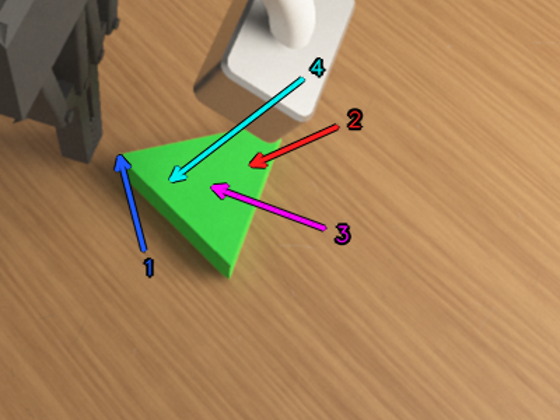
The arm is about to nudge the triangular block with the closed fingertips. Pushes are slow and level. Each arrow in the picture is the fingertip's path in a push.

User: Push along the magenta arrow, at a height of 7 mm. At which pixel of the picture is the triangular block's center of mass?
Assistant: [210, 186]

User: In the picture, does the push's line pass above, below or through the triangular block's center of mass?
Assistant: Through it

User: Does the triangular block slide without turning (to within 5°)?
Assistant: Yes
